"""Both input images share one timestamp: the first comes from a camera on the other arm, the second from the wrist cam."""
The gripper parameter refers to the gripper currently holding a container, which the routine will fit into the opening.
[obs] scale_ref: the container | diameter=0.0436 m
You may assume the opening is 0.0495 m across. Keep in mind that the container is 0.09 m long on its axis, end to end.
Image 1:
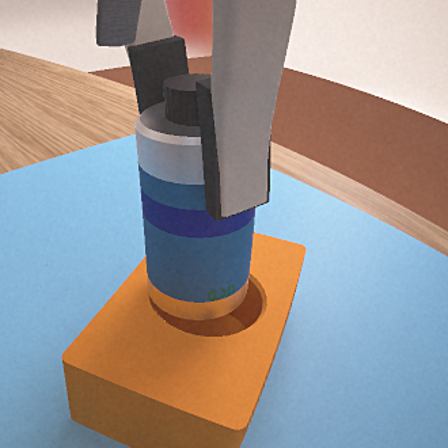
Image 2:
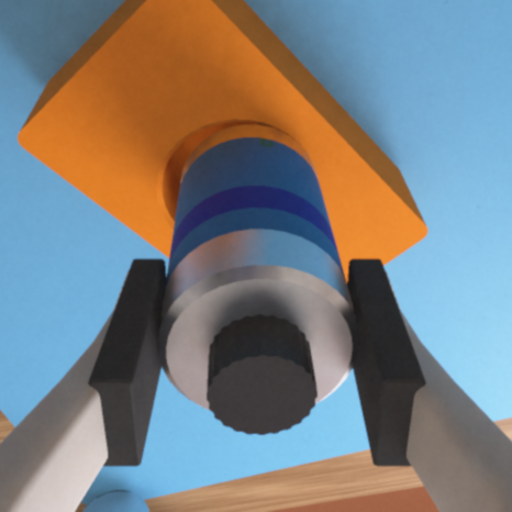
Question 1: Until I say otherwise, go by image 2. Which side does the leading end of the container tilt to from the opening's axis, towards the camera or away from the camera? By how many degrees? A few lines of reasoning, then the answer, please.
If it were straight, the container would be seen about 32° from end-on
It's seen about 27° from end-on
Its tail end leans 32 - 27 = 5° towards the camera, so its leading end points away from the camera
So: 5 deg away
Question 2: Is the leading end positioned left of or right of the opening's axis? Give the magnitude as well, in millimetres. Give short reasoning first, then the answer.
Leading end at [249, 185], opening at [237, 192]
Gap along the axis ≈ 1.9 mm
Pushed straight in, it lands at [248, 182]
Its miss has a component of 11.6 px right
Scale that way ≈ 3.07 px/mm
Offset = 11.6 / 3.07 = 3.8 mm
So: 3.8 mm right
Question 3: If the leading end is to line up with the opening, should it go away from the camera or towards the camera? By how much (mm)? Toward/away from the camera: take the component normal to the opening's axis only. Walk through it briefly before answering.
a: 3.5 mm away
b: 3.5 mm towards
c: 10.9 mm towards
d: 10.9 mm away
Image 2: leading end at [249, 185], opening at [237, 192]
Image 1: leading end at [197, 287], opening at [208, 293]
Let g be the gap along the axis, d the offset away from image 2's camera, and s the offset to the right in image 2
s ≈ 3.8 mm
In image 2 it looks -2.0 mm out along the axis: 0.54 g + 0.84 d - 0.01 s = -2.0
In image 1 it looks 2.1 mm out along the axis: 0.77 g + 0.37 d + 0.52 s = 2.1
Solving: g = 1.9 mm, d = -3.5 mm
So: a
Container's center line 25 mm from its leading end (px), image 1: [198, 241]
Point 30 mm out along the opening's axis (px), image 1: [215, 235]
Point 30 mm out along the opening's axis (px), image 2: [240, 248]
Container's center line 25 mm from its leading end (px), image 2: [251, 226]
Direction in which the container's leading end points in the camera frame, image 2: [-0.04, -0.50, 0.86]
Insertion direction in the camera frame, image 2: [-0.05, -0.57, 0.82]
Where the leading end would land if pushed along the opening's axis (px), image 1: [197, 291]
